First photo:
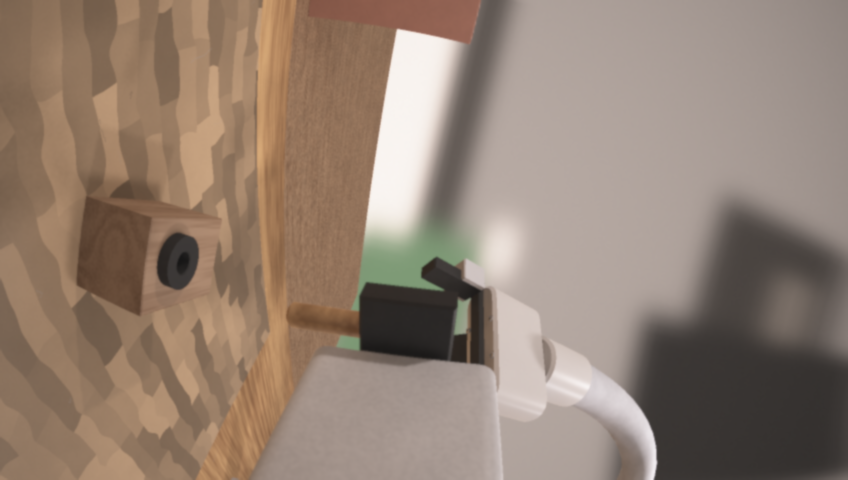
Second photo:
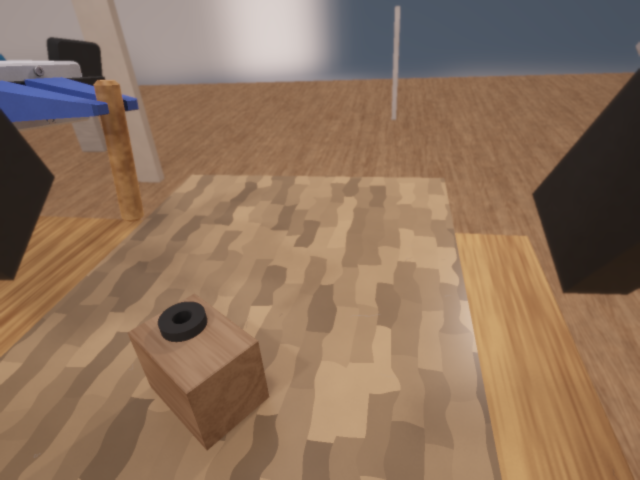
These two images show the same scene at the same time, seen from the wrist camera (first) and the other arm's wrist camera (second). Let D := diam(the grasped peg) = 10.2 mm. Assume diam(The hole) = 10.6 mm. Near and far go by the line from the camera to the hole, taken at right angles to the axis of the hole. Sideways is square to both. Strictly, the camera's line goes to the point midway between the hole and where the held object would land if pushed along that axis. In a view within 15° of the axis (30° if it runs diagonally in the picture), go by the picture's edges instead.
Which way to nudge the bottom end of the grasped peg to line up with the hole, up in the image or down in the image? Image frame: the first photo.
Up
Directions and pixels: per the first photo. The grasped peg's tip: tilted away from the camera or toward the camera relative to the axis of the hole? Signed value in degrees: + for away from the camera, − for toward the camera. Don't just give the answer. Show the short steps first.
If it were straight, the grasped peg would be seen about 74° from end-on
It's seen about 69° from end-on
Its rear end leans 74 - 69 = 5° toward the camera, so its tip points away from the camera
Final answer: 5
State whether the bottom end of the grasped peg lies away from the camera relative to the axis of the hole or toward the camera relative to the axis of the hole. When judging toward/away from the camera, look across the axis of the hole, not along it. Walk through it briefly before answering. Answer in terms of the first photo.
The first photo: tip at (289, 313), hole at (184, 263)
The second photo: tip at (133, 219), hole at (181, 316)
Let g be the gap along the axis, d the offset away from the first photo's camera, and s the offset downward in the first photo
s ≈ 6.5 mm
In the first photo it looks 45.0 mm out along the axis: 0.84 g + 0.54 d - 0.01 s = 45.0
In the second photo it looks 52.5 mm out along the axis: 0.78 g - 0.63 d - 0.04 s = 52.5
Solving: g = 59.8 mm, d = -9.6 mm
Final answer: Toward
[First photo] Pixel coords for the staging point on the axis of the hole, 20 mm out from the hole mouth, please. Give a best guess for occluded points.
(218, 275)
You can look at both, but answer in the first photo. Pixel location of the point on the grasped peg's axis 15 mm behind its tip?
(325, 319)
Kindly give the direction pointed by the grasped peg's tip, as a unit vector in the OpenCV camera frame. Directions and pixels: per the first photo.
[-0.99, -0.10, 0.06]
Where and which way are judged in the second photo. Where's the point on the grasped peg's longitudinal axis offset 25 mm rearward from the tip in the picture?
(123, 168)
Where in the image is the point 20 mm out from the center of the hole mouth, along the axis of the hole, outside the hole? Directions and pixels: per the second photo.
(172, 288)
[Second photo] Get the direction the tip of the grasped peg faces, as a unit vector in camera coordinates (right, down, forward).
[0.00, 0.91, 0.42]
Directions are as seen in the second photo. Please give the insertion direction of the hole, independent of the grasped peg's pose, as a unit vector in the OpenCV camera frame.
[0.06, 0.84, 0.54]
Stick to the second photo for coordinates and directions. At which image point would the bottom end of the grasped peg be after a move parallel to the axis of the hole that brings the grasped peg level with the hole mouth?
(165, 311)
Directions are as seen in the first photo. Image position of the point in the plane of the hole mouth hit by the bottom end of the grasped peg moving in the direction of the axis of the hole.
(169, 273)
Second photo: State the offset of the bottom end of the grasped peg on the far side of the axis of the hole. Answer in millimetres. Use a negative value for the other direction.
9.4
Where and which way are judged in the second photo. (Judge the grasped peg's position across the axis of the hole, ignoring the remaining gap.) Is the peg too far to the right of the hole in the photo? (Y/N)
N
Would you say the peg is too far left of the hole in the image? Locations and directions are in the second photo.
Yes
